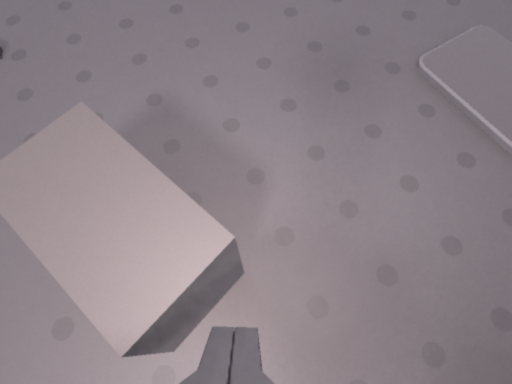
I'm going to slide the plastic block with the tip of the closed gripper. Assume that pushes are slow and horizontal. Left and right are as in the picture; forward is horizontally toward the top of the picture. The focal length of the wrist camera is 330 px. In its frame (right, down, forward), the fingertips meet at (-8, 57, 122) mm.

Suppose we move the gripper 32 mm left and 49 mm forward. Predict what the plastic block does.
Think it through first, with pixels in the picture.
The push goes from (235, 346) to (163, 220).
In the picture, it goes mostly up.
The center of mass is at (130, 234). Projected to the push's height, it's at (105, 214).
The push's line passes right of the center of mass.
Pushing up, right of the center of mass, turns it counterclockwise.
Answer: It slides, and turns counterclockwise by about 15° (seen from above).

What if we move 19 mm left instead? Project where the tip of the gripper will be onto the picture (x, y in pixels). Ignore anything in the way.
(183, 346)

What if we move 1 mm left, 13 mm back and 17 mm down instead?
(236, 380)
